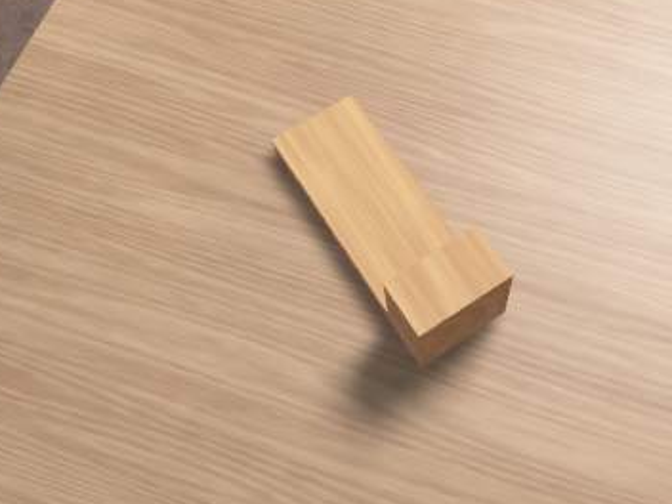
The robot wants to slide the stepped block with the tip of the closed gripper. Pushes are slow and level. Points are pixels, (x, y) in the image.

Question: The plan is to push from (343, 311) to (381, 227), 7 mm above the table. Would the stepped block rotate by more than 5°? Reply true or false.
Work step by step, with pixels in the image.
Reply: In the image, it goes mostly up.
The center of mass is at (410, 251). Projected to the push's height, it's at (410, 258).
The push's line passes left of the center of mass.
Pushing up, left of the center of mass, turns it clockwise.
Answer: true
